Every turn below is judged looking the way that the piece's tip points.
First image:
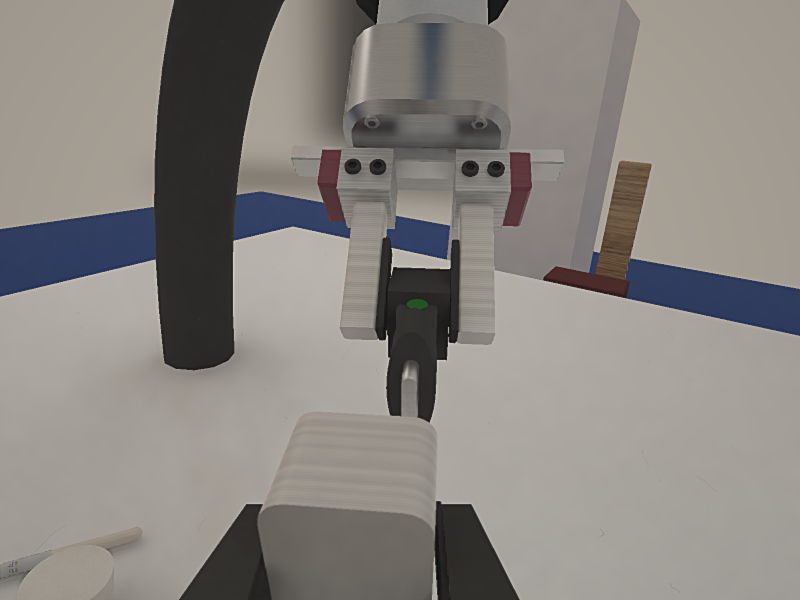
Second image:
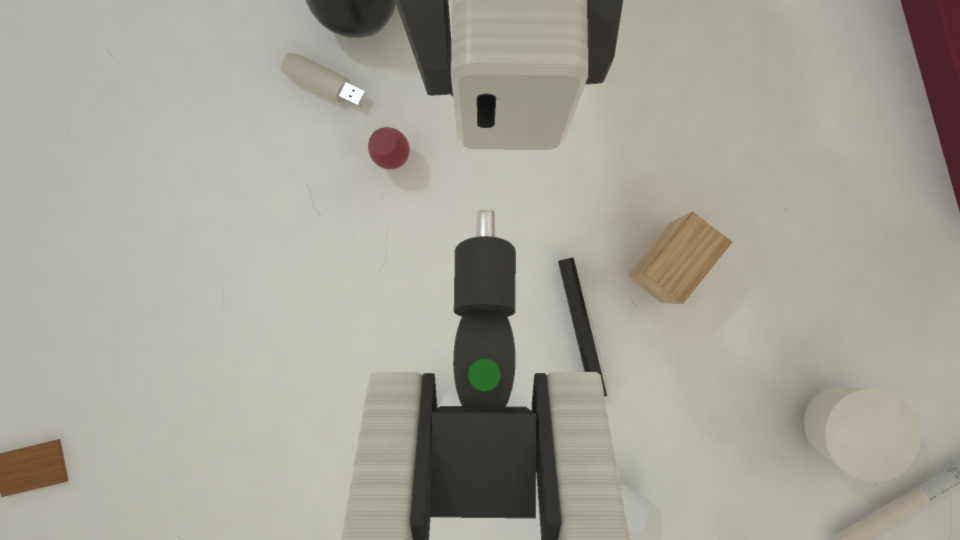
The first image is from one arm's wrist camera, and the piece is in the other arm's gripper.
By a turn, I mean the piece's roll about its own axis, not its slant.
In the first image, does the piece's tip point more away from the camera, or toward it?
toward
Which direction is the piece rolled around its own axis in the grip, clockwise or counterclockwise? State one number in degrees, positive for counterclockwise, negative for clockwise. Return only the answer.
0
